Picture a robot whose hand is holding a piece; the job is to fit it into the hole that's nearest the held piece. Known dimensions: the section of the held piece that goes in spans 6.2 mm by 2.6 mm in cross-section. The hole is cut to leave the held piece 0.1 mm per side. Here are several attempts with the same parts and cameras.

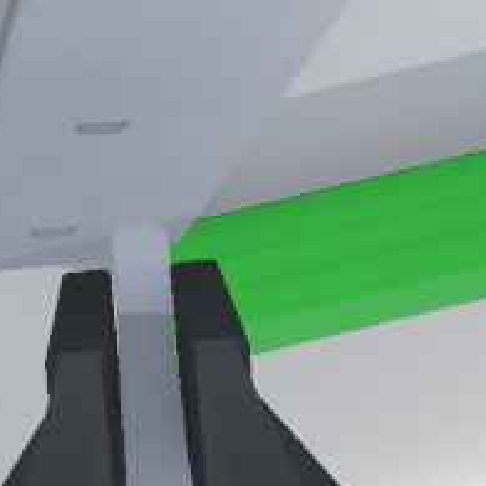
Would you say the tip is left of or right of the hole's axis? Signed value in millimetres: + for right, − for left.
1.3

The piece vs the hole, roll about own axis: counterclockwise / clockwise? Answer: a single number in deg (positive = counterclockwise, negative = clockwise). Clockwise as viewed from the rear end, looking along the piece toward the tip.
1
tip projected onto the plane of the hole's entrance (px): (114, 127)

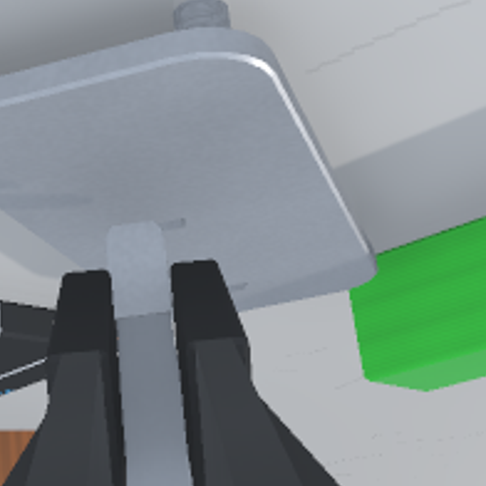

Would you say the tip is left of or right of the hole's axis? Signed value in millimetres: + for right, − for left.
-3.0

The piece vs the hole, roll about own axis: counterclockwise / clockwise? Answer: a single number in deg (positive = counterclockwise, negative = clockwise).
-14
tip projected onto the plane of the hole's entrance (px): (130, 202)

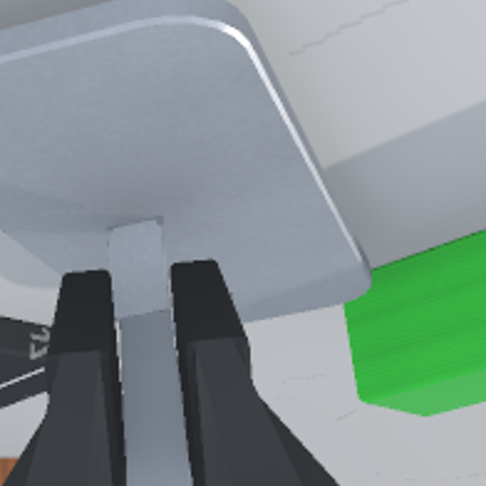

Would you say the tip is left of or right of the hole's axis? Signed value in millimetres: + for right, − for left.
0.0

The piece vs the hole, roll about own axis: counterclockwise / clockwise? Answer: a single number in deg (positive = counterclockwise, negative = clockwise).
0
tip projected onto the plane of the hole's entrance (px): (136, 225)

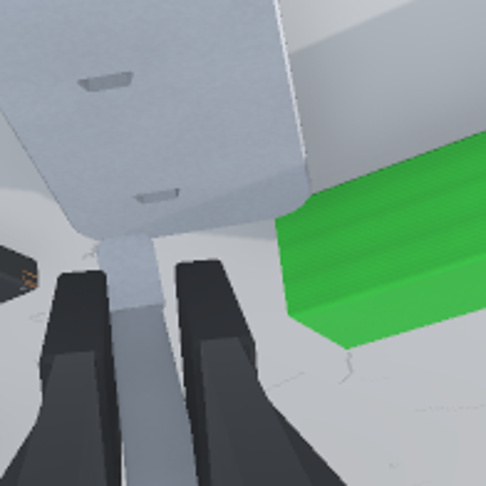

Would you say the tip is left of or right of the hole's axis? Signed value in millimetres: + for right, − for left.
0.7

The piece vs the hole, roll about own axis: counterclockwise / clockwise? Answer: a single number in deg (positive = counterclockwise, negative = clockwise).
-10
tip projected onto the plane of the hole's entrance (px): (114, 111)

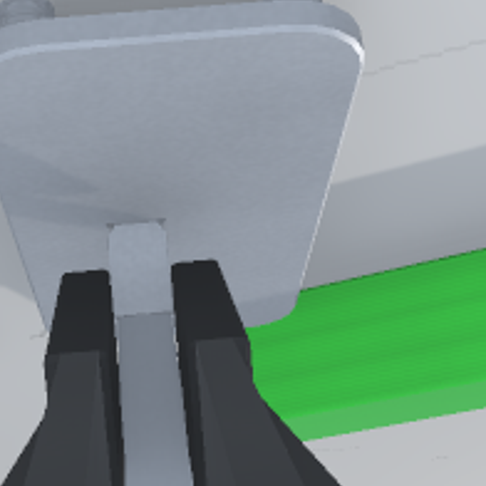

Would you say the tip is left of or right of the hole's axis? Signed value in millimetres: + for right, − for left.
0.0

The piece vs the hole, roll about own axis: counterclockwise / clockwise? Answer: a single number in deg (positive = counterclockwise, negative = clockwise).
0
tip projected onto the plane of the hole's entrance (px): (136, 225)

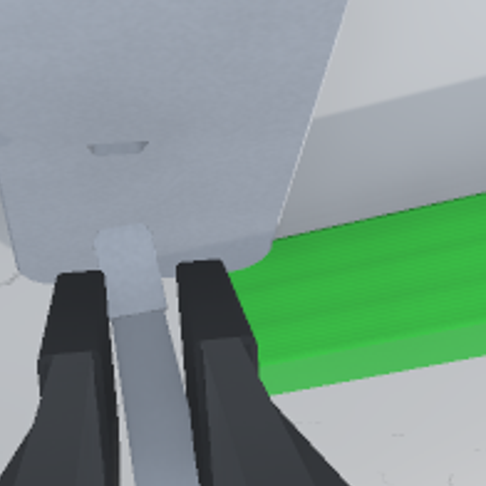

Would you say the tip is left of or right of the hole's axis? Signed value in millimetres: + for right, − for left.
-0.4

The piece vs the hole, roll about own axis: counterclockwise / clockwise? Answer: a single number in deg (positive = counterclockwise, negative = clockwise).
3
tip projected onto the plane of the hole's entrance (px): (116, 172)

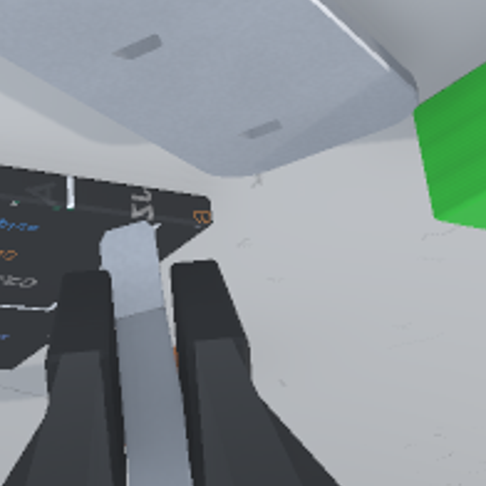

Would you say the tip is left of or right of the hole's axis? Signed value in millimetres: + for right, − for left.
-3.1

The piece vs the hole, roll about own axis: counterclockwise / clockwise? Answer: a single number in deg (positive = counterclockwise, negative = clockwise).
-15
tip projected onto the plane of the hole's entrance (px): (112, 47)

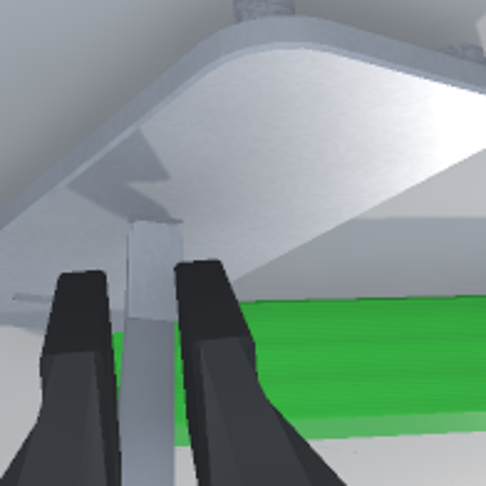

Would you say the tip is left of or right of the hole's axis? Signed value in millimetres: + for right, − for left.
0.0

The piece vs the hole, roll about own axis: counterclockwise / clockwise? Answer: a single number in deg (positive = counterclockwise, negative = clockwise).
5
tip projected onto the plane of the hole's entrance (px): (153, 221)
